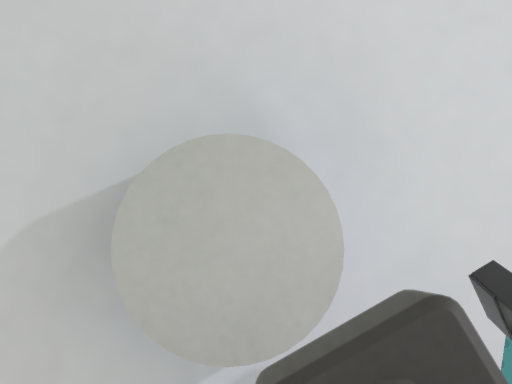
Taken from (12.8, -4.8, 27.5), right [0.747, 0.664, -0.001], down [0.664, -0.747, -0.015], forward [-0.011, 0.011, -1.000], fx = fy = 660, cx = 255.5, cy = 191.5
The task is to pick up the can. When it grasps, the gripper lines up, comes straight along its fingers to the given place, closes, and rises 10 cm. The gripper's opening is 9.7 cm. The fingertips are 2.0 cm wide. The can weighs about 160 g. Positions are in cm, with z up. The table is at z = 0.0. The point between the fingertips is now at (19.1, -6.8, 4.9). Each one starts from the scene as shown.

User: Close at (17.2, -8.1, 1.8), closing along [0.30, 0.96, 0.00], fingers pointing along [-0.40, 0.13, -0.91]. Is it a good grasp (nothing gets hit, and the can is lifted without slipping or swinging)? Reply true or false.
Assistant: false

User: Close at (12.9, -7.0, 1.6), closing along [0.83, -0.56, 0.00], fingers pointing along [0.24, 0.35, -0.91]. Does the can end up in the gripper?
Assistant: Yes.

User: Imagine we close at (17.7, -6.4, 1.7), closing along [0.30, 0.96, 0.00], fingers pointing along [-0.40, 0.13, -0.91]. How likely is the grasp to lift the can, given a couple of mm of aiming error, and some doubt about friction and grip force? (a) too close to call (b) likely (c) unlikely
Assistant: c

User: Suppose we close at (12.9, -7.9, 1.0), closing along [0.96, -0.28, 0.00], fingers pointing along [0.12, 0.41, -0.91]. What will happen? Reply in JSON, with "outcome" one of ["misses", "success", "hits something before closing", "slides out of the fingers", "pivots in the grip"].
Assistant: {"outcome": "success"}

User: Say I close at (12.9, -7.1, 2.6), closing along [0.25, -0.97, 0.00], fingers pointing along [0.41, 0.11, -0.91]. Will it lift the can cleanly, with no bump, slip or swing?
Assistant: Yes.

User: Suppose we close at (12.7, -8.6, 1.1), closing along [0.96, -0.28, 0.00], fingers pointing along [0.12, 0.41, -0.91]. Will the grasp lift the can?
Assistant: Yes
